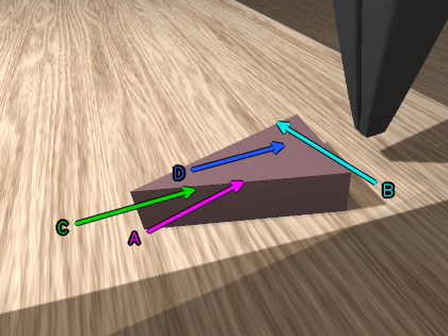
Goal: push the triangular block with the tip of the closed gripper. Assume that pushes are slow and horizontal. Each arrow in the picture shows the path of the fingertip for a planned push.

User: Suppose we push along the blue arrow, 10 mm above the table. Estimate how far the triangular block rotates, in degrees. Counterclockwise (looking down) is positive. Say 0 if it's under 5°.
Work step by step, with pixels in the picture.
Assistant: The push goes from (192, 169) to (282, 145).
In the picture, it goes mostly right.
The center of mass is at (265, 174).
The push's line passes above the center of mass.
Pushing right, above the center of mass, turns it clockwise.
Answer: -11
